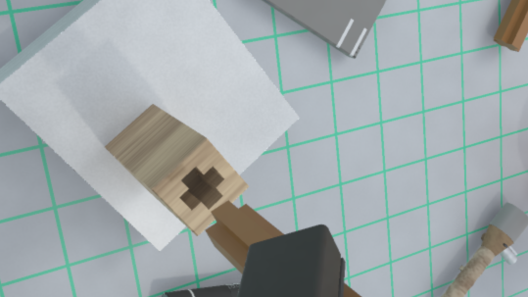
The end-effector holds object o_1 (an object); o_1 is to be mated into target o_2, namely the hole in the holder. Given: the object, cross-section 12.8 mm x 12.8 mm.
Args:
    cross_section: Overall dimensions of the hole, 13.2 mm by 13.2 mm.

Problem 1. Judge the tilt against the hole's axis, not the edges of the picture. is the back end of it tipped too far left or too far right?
left
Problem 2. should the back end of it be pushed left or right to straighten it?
right
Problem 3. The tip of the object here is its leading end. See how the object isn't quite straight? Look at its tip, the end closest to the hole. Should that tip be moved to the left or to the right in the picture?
Left
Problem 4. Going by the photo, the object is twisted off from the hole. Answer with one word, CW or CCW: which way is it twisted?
CW
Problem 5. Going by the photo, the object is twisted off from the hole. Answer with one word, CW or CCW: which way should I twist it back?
CCW
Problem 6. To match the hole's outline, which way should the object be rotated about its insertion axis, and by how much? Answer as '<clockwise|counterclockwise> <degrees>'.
counterclockwise 12.1
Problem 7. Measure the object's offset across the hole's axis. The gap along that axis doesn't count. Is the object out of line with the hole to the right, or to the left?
left
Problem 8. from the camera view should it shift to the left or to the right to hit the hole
to the right
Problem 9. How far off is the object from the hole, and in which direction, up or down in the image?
1.8 mm down
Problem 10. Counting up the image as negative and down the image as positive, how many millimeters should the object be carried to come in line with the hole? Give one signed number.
-1.8 mm
